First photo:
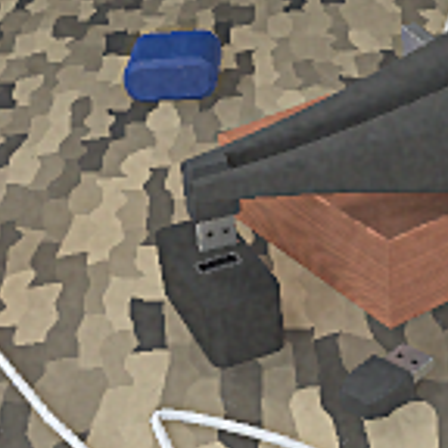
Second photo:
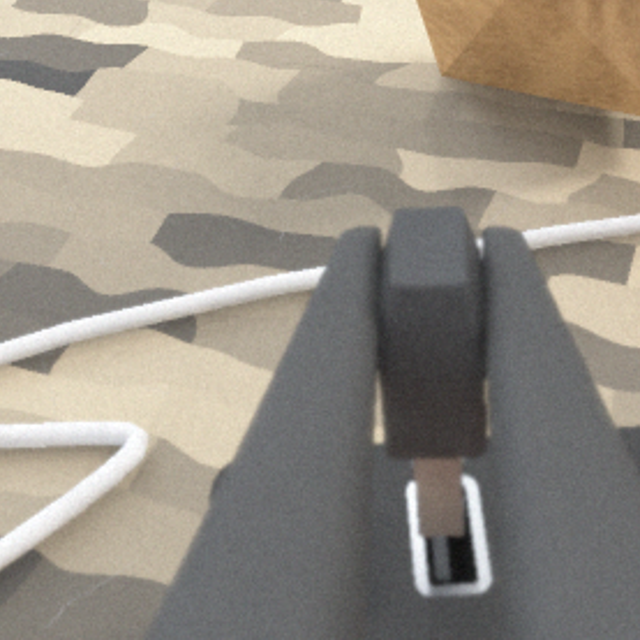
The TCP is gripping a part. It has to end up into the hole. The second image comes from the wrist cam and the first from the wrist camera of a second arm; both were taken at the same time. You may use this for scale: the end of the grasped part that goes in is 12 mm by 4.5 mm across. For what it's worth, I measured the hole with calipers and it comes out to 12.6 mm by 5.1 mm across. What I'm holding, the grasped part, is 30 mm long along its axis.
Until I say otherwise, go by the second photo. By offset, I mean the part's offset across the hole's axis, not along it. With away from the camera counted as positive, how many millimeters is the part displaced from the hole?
-0.6 mm
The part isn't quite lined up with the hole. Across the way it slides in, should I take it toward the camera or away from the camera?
away
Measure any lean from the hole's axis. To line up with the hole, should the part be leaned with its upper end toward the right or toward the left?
Its upper end should be leaned toward the right.
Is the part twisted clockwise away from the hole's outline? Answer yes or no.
Yes
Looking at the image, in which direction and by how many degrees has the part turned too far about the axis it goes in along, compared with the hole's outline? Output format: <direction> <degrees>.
clockwise 5
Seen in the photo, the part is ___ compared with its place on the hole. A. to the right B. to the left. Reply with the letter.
B
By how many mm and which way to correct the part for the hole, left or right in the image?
0.7 mm right
